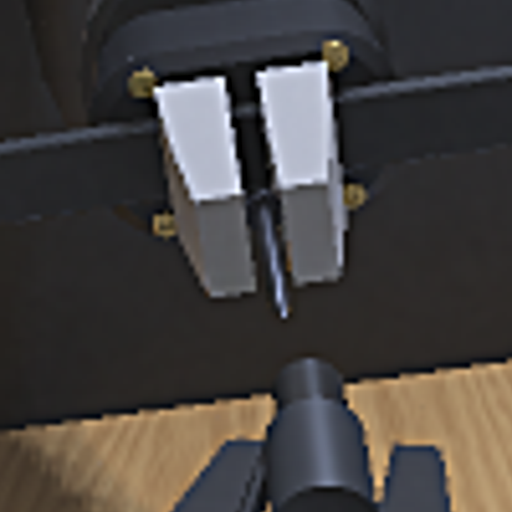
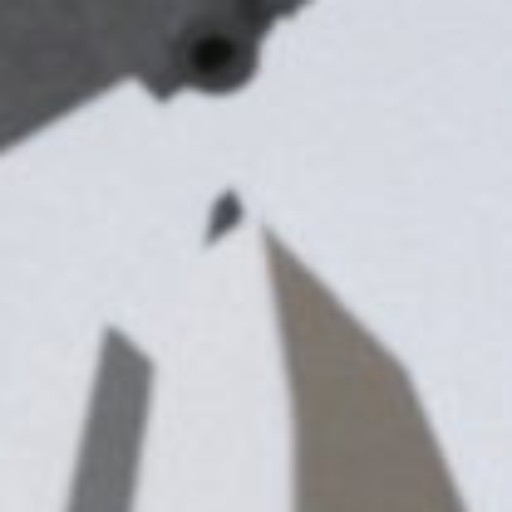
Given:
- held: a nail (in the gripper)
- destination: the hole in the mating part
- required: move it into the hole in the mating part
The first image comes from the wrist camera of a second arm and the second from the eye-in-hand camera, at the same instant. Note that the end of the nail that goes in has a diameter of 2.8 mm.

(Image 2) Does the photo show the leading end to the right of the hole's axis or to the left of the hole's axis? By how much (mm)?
2.9 mm right
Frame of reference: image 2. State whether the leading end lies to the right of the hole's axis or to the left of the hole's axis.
right
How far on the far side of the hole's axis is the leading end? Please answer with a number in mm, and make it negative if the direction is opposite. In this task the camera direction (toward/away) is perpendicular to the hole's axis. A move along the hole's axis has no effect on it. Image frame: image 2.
-0.5
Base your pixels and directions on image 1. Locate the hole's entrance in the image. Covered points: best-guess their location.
[308, 391]
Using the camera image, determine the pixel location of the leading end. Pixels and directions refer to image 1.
[282, 318]
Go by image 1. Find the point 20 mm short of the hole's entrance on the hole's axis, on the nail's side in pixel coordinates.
[299, 316]
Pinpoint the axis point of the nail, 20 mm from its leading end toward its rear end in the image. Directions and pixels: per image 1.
[270, 249]
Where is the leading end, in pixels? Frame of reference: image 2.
[231, 186]
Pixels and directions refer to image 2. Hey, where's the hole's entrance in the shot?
[215, 56]
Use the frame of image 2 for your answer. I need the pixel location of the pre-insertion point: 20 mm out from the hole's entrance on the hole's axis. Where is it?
[198, 163]
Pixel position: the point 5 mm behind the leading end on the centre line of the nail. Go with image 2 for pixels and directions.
[226, 215]
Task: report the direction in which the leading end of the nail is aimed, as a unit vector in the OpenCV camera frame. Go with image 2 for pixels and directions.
[0.08, -0.33, 0.94]
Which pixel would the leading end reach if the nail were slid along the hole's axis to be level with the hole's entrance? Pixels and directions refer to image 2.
[246, 56]
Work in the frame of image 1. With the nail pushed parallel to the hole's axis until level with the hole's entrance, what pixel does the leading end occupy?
[291, 406]
